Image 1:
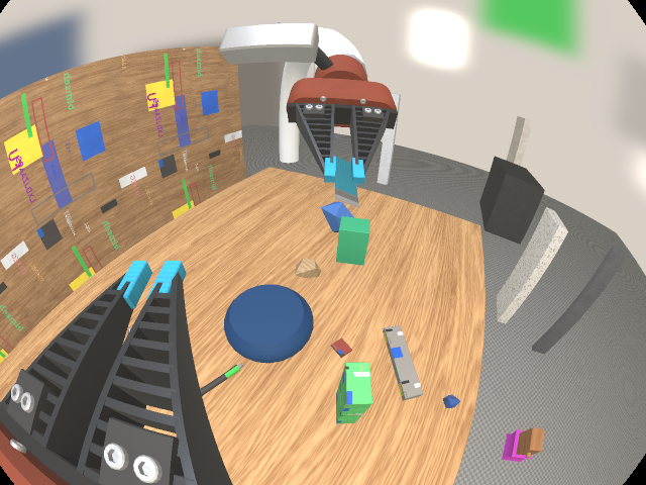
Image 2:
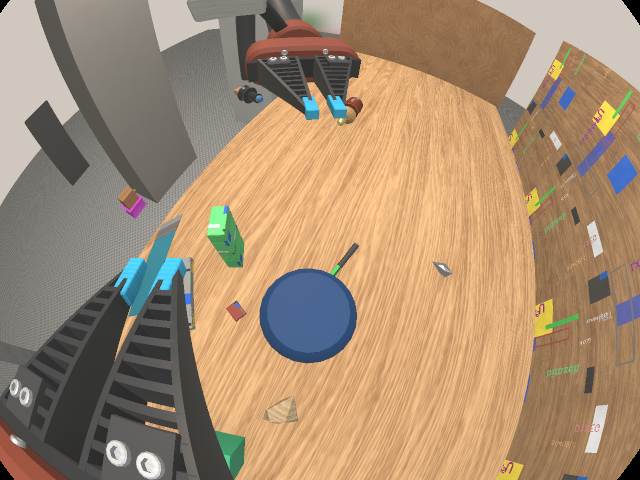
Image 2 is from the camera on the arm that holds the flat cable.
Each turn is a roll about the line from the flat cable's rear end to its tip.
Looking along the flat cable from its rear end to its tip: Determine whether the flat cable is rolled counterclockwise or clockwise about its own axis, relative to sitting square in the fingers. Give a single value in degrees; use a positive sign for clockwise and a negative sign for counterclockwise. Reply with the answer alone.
-23.1

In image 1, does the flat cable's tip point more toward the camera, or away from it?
Toward

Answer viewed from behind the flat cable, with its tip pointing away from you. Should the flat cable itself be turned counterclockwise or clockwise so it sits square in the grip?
Clockwise
